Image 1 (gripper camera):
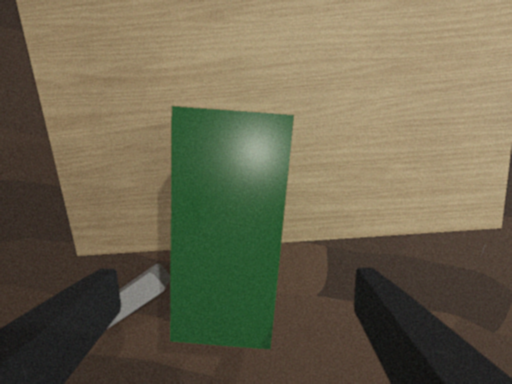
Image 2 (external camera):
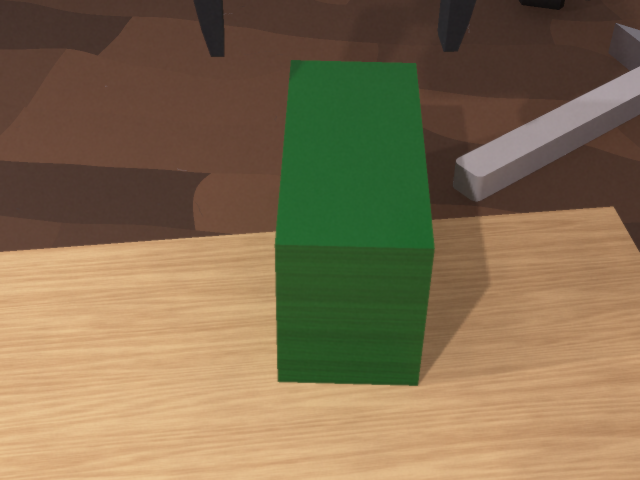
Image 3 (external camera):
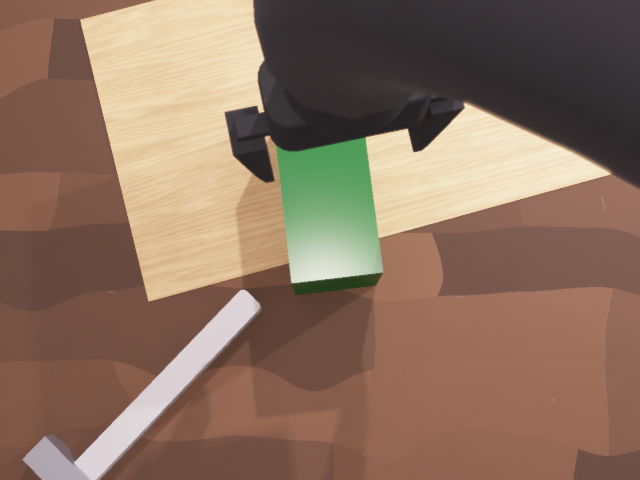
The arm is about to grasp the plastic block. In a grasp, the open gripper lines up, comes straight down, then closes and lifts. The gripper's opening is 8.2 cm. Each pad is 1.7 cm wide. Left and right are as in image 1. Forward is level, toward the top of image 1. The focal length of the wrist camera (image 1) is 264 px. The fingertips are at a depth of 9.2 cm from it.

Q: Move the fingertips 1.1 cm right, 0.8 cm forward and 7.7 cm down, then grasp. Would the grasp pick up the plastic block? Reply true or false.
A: false

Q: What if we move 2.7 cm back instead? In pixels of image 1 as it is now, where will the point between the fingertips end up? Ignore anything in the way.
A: (236, 354)

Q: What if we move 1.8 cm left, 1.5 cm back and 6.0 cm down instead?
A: (214, 252)

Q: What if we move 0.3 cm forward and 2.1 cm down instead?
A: (240, 253)
